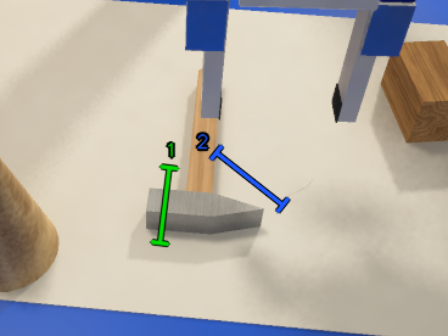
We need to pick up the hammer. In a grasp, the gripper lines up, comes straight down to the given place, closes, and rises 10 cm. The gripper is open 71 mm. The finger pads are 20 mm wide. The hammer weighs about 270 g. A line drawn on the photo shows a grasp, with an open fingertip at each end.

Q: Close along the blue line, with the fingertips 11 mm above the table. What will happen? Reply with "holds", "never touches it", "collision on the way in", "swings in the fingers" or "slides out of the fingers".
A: collision on the way in
